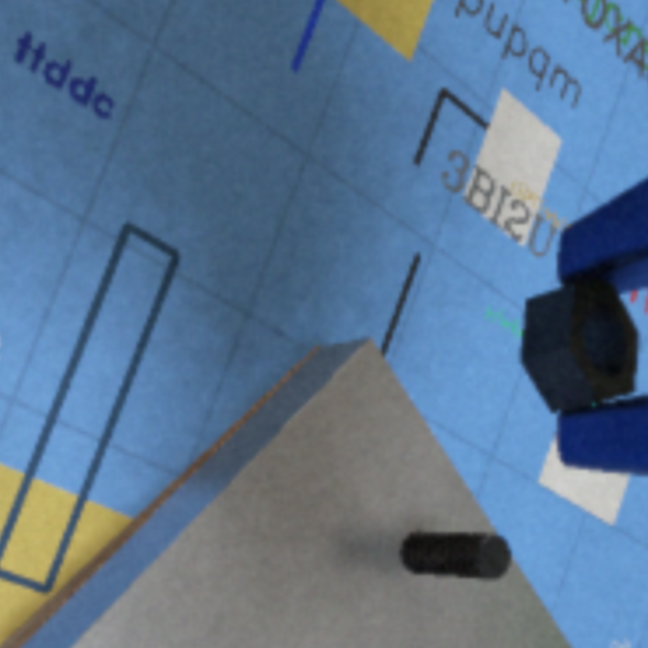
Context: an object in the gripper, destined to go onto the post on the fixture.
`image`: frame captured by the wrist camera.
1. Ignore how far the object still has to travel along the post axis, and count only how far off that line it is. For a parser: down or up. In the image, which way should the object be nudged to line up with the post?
down
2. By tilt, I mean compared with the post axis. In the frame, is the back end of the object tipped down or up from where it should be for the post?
up
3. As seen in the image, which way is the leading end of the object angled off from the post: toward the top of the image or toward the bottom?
bottom
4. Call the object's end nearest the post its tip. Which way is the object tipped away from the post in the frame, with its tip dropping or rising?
dropping
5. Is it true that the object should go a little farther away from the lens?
Yes
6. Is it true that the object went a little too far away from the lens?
No
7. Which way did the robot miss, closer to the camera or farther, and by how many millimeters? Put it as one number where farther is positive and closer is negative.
-34.5 mm
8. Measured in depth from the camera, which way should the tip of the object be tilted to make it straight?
Away from the camera
